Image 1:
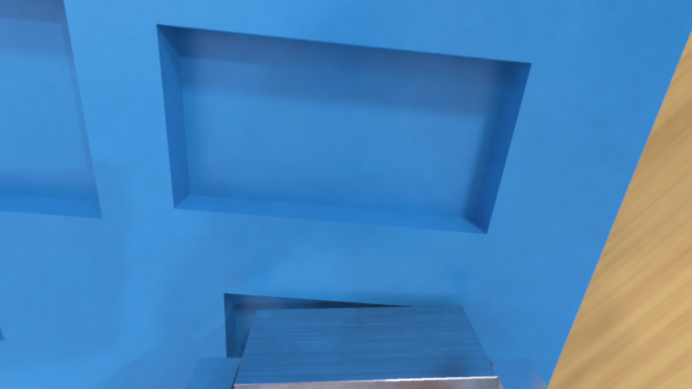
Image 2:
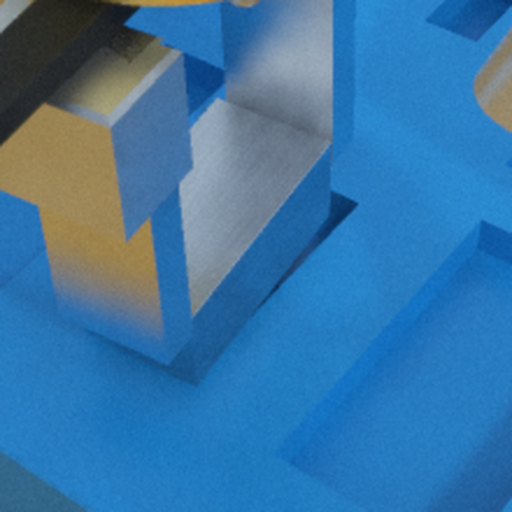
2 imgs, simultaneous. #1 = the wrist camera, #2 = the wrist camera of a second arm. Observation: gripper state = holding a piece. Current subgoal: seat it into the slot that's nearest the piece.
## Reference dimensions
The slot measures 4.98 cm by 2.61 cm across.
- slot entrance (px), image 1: (323, 341)
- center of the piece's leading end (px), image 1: (359, 348)
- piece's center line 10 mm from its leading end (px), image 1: (362, 382)
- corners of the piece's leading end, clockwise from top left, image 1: (256, 309), (461, 305), (450, 381), (265, 387)
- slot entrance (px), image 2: (232, 250)
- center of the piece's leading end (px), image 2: (209, 272)
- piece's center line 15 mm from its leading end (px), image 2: (206, 220)
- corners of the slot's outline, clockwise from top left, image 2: (101, 297), (252, 151), (359, 203), (209, 360)
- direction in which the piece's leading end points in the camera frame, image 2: [0.14, 0.65, 0.75]
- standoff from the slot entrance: 2.7 mm
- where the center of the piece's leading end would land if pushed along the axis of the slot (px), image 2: (209, 281)
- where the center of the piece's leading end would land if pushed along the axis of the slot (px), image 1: (359, 340)
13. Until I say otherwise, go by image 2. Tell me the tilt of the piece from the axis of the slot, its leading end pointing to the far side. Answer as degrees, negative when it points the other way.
+1.5
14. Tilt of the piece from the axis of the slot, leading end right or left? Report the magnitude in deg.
1.1° right
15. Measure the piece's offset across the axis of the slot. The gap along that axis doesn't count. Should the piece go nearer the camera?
No
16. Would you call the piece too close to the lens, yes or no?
Yes
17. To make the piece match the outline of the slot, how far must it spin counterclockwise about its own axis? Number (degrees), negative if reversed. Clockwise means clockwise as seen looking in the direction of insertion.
-4.9
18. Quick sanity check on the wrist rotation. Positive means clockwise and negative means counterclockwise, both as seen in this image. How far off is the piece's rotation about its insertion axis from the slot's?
-4.9°
